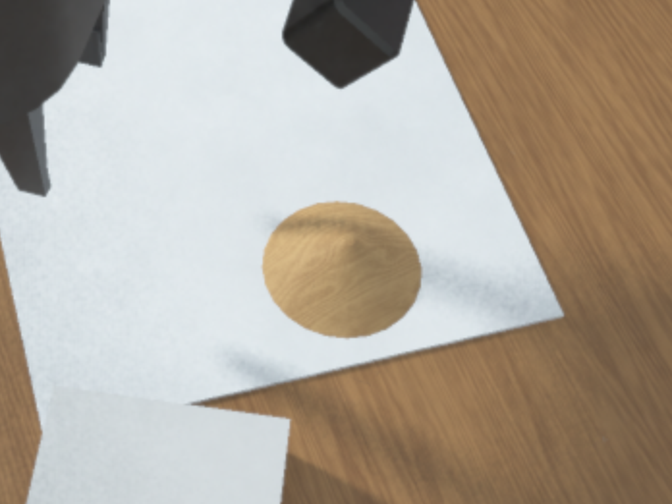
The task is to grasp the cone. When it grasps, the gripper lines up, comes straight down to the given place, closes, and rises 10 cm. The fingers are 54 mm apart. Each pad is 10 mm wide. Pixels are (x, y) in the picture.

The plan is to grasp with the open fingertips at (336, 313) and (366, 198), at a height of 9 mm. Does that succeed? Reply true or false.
false
